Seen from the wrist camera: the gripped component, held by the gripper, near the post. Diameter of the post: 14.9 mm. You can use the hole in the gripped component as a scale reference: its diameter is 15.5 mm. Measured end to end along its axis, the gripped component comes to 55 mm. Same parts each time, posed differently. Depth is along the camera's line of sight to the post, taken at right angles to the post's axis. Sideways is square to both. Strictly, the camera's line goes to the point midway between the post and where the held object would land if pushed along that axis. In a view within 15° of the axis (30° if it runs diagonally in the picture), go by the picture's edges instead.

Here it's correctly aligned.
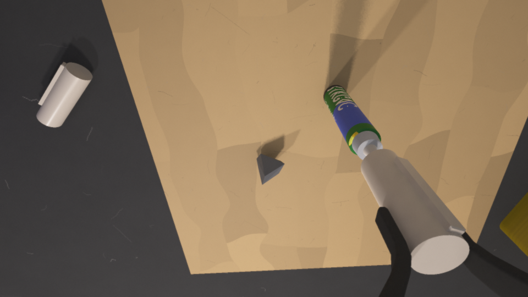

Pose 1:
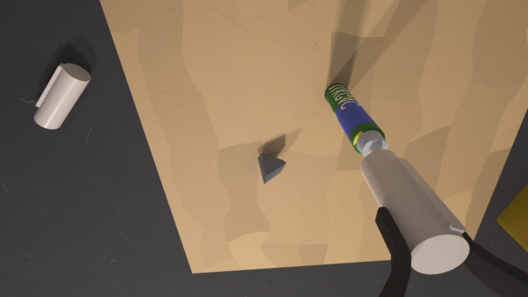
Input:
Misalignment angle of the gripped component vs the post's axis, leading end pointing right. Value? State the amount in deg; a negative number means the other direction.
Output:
0

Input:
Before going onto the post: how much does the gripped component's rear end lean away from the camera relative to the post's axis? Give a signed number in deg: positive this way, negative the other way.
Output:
-2
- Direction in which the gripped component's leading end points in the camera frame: [0.01, -0.48, 0.88]

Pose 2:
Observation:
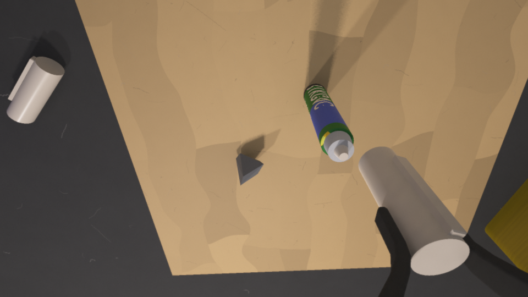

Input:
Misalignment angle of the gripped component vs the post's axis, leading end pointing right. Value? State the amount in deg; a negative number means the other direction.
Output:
0

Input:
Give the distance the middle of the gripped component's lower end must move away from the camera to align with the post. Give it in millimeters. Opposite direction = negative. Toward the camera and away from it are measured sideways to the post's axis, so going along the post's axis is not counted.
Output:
-9

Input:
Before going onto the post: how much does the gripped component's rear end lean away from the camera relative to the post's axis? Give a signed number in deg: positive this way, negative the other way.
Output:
4
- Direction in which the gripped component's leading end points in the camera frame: [-0.03, -0.53, 0.85]

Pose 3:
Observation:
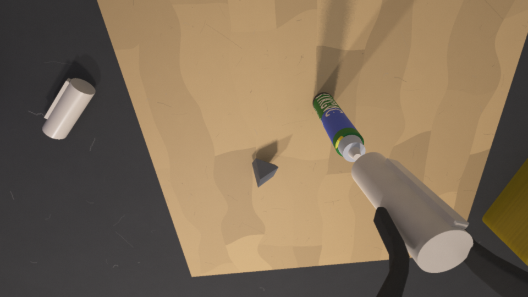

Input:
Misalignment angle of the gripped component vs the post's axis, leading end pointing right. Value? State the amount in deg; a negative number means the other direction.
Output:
-6

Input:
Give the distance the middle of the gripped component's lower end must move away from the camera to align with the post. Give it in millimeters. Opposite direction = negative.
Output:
7
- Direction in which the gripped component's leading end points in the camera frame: [-0.11, -0.43, 0.90]

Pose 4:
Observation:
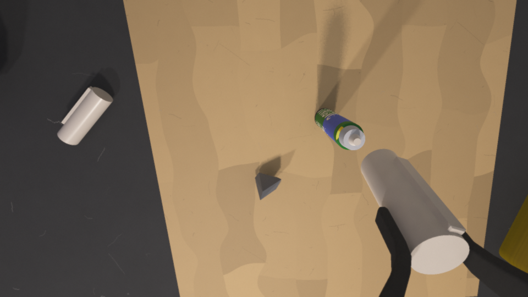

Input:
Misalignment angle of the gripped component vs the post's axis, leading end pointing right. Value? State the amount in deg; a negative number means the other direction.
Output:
0

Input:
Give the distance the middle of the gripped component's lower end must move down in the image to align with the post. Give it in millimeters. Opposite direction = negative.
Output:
-4

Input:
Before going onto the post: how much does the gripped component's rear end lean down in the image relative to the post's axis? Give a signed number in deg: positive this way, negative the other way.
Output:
14
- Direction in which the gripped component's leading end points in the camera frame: [0.01, -0.49, 0.87]

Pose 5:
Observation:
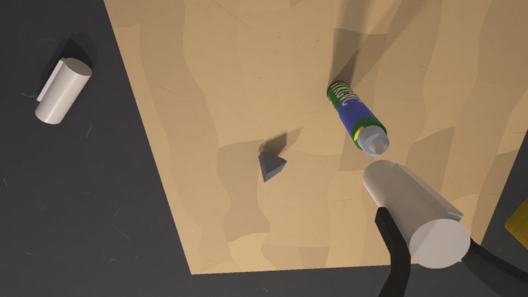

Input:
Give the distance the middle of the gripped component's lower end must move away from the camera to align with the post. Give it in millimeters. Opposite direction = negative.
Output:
-9

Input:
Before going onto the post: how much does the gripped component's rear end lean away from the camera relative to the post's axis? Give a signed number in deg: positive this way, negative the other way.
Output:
-11
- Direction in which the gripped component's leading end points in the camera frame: [0.06, -0.30, 0.95]
